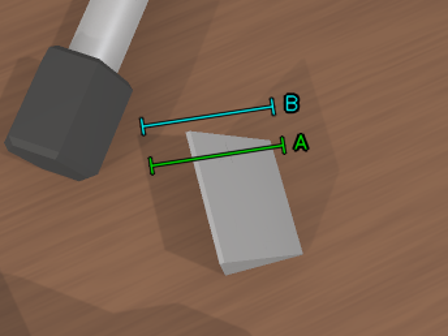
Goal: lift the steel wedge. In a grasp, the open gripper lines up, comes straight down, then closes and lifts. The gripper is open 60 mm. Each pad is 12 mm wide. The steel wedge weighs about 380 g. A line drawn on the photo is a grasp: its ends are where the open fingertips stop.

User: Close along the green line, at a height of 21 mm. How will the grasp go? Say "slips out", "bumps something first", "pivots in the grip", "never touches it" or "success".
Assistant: pivots in the grip
